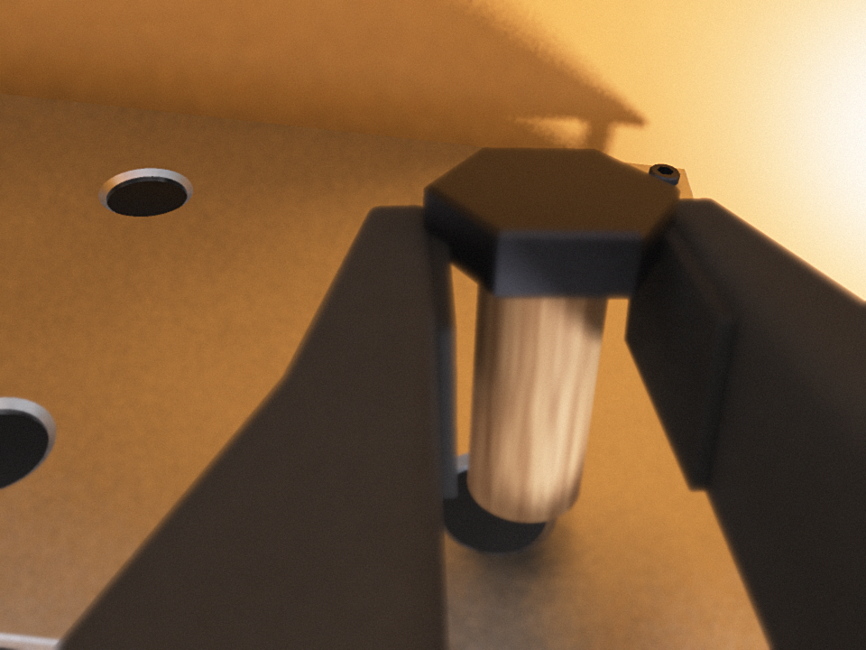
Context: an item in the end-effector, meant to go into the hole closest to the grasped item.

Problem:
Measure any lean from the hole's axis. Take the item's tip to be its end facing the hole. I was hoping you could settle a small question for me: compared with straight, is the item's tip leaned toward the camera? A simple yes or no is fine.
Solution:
Yes
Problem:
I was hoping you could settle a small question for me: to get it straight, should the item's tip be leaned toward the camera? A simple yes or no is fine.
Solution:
No
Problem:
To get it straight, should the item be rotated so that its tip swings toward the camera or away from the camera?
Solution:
Away from the camera
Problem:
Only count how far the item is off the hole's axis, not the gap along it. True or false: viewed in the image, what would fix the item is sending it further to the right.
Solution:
False
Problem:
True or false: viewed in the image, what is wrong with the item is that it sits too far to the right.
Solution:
True
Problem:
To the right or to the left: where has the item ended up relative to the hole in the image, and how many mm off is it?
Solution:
To the right, 3.1 mm
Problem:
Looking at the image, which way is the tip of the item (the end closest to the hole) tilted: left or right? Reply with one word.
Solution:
right
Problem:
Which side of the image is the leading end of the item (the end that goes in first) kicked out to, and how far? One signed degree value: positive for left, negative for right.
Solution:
-6°
